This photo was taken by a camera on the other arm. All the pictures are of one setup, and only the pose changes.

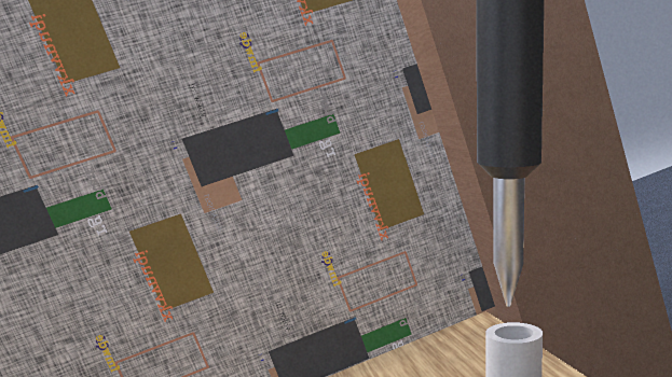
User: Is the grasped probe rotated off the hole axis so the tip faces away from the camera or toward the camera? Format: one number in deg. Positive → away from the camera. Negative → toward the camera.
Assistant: 0
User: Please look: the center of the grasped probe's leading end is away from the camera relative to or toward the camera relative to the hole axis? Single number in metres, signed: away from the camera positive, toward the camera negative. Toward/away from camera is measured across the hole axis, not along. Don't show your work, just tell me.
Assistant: +0.0028

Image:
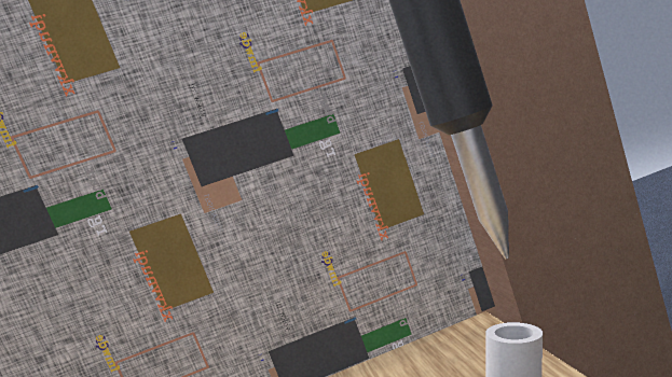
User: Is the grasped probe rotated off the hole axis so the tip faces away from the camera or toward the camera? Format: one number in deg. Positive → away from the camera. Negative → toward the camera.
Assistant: -1
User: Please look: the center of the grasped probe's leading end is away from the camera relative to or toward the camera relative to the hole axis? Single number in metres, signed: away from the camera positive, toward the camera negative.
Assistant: +0.0021

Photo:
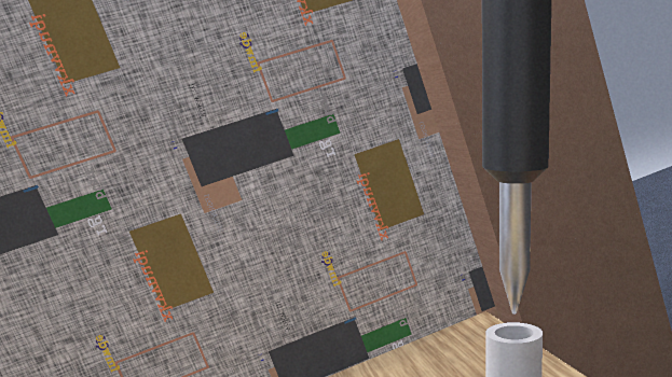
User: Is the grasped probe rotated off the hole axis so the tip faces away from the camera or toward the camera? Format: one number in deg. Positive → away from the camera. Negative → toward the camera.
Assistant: 0
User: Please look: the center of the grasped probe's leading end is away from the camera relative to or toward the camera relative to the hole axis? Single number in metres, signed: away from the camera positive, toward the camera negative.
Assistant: 0.0000

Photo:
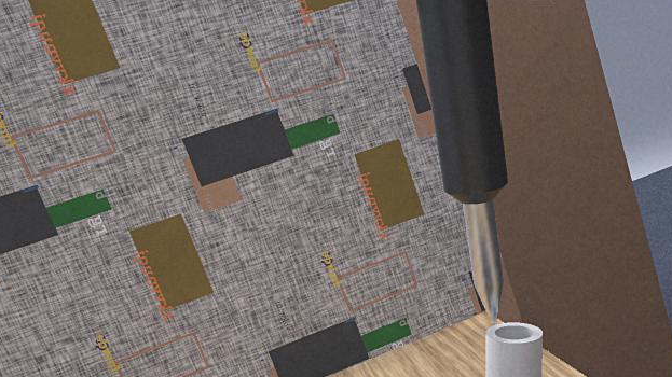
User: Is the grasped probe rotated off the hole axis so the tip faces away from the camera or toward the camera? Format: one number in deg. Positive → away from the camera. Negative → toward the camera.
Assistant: +5
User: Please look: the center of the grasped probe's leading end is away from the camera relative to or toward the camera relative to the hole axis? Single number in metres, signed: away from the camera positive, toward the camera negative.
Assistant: +0.0029

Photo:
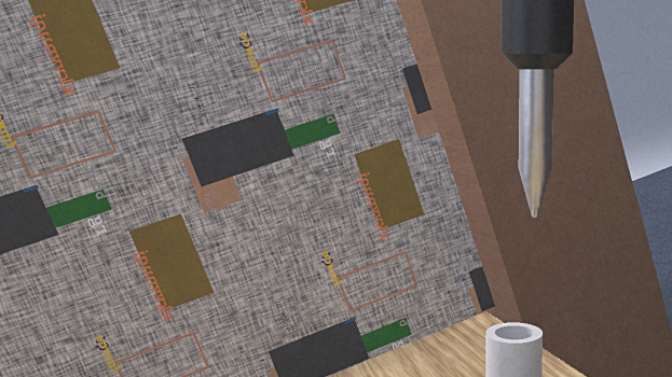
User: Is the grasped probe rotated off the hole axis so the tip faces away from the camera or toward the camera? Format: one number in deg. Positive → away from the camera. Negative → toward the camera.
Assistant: 0
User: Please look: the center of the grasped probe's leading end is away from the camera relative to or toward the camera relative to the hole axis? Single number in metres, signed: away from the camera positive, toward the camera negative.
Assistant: -0.0039

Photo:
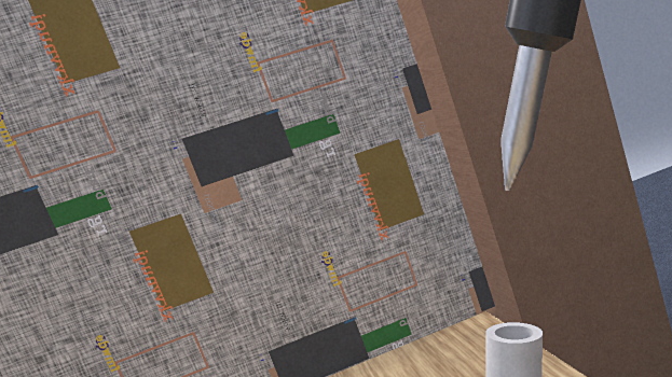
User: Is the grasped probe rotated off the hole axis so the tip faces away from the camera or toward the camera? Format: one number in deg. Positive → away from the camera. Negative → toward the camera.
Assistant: +1
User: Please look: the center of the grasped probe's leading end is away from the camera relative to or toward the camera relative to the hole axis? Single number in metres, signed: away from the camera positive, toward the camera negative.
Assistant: +0.0002

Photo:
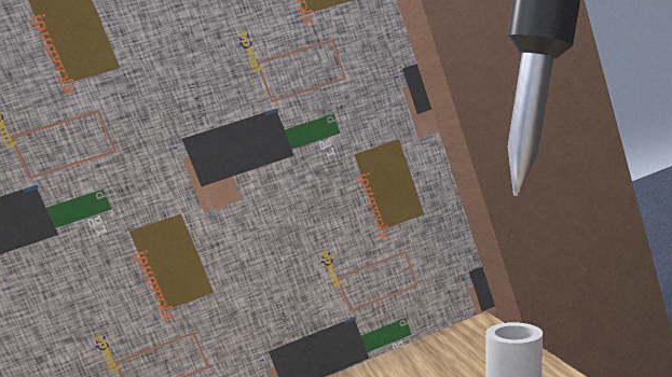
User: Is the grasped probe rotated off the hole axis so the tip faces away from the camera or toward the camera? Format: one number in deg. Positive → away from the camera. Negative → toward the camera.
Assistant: -7
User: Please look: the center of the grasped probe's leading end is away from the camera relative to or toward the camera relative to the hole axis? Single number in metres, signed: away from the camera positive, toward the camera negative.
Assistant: +0.0016

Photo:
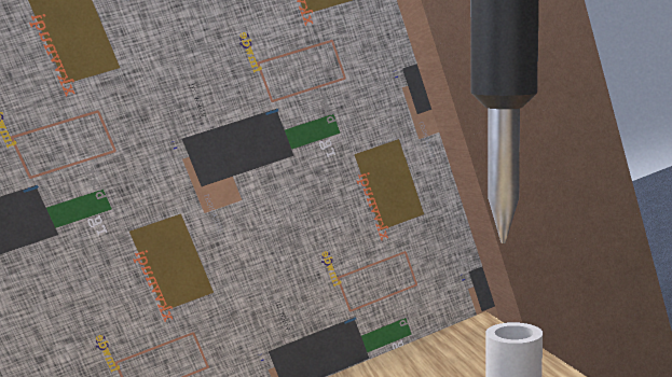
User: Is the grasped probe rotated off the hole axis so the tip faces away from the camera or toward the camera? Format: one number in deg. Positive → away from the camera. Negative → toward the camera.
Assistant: +1
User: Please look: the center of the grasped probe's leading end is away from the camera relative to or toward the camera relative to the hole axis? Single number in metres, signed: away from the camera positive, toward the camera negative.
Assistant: +0.0028
